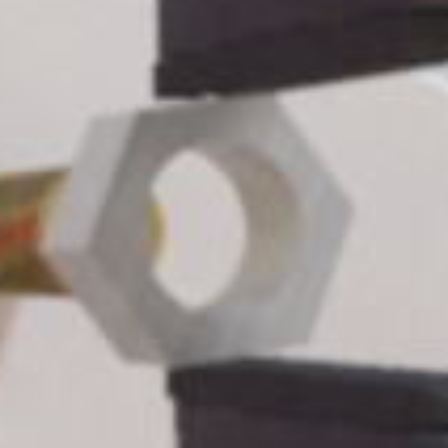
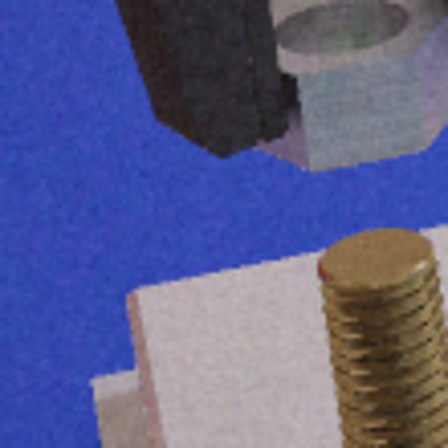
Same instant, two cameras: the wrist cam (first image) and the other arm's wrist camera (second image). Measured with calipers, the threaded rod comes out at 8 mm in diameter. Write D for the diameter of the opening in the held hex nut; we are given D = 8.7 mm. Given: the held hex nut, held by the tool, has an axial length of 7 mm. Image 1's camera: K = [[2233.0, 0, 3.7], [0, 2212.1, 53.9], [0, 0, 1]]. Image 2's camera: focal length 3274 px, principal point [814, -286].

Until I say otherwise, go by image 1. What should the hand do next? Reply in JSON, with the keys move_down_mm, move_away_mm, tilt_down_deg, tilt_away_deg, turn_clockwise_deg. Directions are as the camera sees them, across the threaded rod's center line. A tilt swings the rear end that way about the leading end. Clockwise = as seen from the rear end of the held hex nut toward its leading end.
{"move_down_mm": -0.1, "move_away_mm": 0.1, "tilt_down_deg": 0, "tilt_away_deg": 0, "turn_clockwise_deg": 0}
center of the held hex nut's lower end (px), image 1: [169, 230]
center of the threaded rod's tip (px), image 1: [103, 230]
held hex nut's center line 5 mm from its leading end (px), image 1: [209, 228]
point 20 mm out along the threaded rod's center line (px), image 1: [257, 224]
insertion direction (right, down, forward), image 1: [-0.33, 0.09, 0.94]
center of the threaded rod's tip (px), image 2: [375, 254]
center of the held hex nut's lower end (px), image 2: [355, 123]
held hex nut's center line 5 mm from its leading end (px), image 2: [345, 52]
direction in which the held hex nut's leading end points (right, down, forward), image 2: [0.08, 0.94, 0.32]
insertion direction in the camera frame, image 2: [0.09, 0.95, 0.31]
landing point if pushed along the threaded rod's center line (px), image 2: [373, 254]
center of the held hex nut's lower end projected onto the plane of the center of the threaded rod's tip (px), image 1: [102, 232]
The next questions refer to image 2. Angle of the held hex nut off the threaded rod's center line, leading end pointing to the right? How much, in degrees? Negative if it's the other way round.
0
